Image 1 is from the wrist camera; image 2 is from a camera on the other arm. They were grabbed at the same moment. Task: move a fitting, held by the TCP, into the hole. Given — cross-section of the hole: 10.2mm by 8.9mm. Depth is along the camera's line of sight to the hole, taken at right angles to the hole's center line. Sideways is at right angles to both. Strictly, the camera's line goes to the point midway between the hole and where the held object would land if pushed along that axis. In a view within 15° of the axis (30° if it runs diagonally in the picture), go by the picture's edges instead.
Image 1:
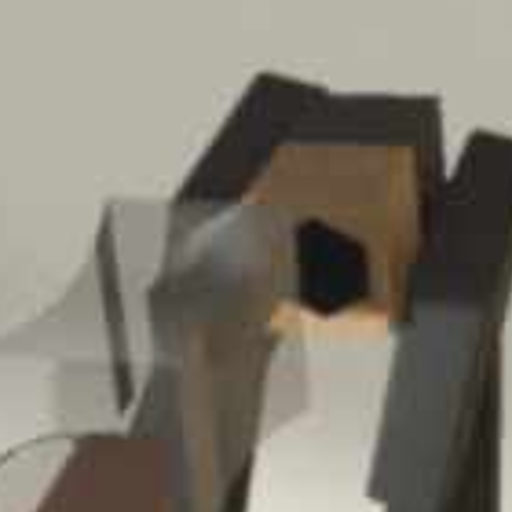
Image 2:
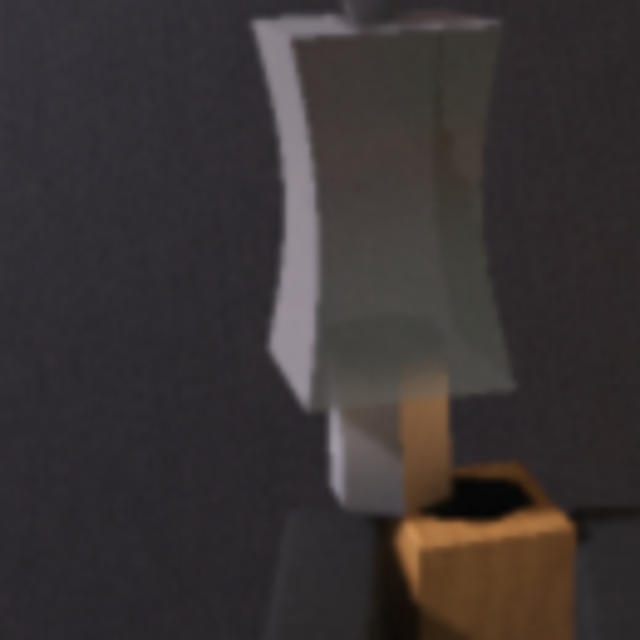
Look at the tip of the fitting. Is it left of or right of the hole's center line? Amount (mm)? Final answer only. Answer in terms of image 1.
5.8 mm left
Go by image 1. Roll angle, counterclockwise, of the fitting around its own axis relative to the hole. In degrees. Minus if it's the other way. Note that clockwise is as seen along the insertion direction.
-1
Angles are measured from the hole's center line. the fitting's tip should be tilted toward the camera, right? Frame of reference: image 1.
yes
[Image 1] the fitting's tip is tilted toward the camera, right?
no
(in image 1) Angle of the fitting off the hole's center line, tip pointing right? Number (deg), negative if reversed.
1
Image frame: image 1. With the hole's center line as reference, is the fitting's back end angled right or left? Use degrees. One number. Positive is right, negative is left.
-1
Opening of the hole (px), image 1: (319, 269)
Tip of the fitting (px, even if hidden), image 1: (250, 251)
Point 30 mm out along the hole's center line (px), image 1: (203, 467)
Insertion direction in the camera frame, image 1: [0.15, -0.46, 0.87]
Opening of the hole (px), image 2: (472, 498)
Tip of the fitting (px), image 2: (391, 496)
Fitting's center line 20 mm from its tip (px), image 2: (380, 238)
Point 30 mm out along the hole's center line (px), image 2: (461, 111)
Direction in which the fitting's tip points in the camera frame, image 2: [0.04, 0.99, 0.12]
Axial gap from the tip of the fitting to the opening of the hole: 0.4 mm
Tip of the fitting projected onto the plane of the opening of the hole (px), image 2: (391, 500)
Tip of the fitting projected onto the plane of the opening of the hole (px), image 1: (251, 249)
